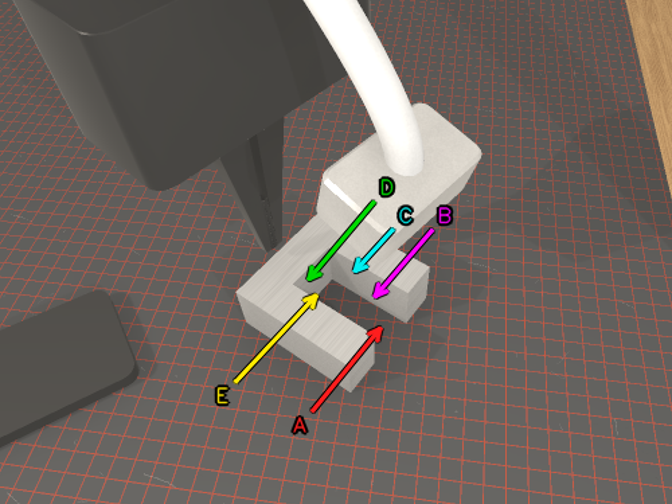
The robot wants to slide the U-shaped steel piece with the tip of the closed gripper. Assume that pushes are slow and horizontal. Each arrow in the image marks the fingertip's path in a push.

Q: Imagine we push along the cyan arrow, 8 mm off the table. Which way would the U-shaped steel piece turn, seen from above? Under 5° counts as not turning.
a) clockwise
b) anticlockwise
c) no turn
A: c
